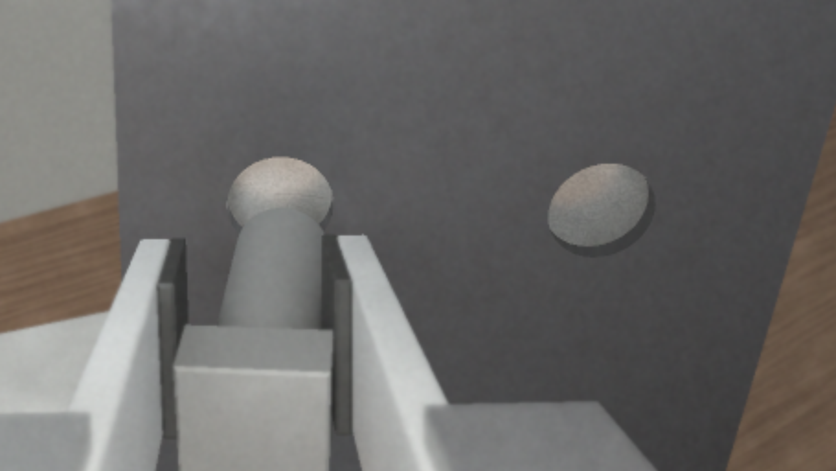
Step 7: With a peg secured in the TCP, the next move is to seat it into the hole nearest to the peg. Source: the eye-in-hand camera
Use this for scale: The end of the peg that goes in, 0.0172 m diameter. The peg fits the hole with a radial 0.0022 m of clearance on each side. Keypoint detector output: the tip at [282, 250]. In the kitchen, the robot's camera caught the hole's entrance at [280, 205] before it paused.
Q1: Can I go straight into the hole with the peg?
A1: No. Tilt the peg's back end 6° right and 4° farther from the camera, pivoting on its tip. Shift the peg 1.7 mm farther from the camera. Then slide it straight in.
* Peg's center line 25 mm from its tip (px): [271, 317]
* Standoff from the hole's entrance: 21.1 mm
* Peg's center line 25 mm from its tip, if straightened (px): [286, 325]
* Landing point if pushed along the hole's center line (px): [279, 197]
